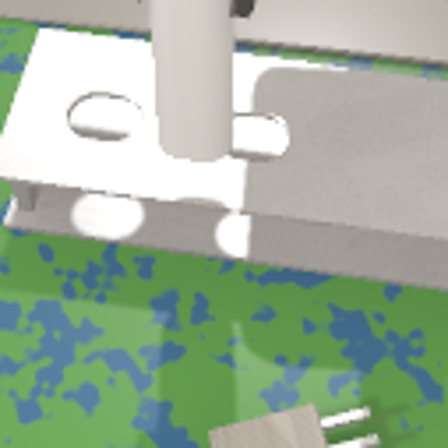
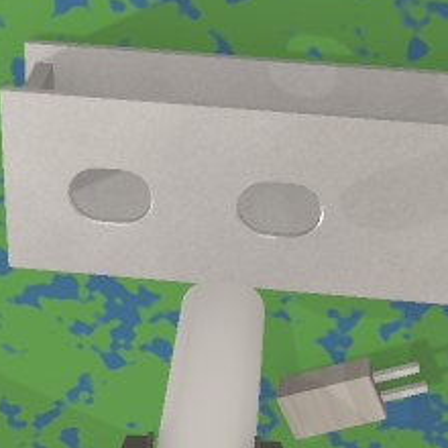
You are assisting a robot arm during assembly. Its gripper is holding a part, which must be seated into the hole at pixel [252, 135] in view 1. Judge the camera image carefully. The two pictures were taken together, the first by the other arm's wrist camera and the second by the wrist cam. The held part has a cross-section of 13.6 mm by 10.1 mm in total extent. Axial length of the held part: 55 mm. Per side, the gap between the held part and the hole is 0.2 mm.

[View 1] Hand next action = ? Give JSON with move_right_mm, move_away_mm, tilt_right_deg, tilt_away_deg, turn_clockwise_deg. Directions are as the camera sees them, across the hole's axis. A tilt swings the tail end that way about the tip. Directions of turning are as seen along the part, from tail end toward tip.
{"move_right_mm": 10.3, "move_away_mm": 8.7, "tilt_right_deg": -2, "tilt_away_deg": -4, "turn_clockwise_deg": 0}
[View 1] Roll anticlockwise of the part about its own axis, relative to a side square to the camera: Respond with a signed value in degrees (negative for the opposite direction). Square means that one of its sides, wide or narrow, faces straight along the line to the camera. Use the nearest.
-14
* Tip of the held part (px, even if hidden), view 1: (195, 141)
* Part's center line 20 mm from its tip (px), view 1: (194, 68)
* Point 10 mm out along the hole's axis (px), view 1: (250, 105)
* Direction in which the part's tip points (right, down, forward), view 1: [-0.06, 0.68, 0.73]
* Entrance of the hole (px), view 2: (279, 211)
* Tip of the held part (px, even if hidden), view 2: (223, 305)
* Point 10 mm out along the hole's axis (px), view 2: (276, 244)
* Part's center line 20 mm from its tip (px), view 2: (214, 377)
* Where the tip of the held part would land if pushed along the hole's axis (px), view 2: (230, 261)
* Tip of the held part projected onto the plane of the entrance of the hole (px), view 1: (199, 179)
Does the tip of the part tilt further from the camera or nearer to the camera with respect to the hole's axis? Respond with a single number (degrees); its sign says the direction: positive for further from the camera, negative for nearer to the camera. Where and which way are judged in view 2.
4
